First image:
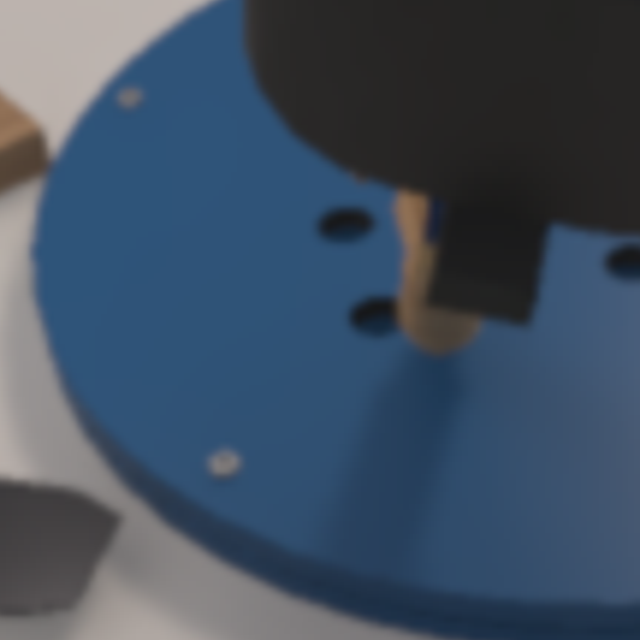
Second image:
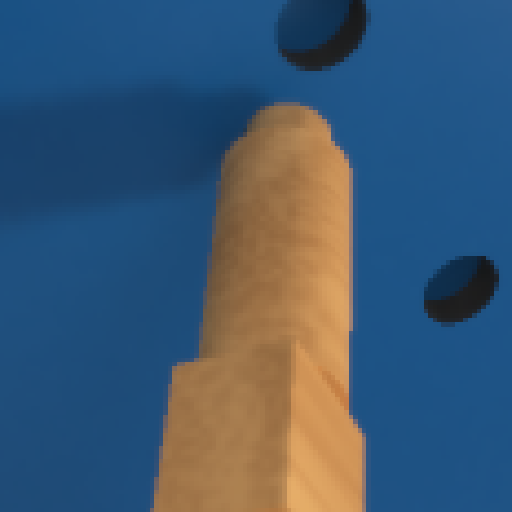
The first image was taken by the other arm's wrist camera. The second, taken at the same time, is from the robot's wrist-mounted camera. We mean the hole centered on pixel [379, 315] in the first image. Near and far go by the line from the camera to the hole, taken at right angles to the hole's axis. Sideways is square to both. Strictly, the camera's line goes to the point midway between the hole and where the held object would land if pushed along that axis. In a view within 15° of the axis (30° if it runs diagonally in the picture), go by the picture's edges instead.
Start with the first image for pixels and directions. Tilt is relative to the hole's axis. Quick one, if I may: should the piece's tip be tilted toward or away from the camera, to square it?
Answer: Toward
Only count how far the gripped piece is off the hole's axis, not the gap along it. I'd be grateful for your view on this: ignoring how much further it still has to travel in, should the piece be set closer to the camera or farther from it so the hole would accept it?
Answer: farther
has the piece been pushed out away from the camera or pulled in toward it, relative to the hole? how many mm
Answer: pulled in toward the camera, 6.9 mm
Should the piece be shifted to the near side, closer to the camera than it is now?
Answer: No
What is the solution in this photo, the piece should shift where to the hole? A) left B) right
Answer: A
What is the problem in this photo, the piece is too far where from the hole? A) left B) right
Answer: B
